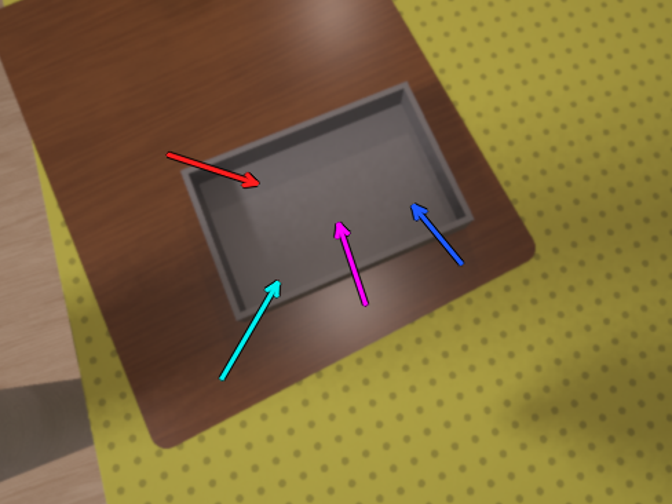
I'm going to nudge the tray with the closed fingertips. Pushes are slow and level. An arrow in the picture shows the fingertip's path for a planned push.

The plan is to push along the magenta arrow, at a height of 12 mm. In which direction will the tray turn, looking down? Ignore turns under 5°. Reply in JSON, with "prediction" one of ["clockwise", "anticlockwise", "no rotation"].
{"prediction": "no rotation"}
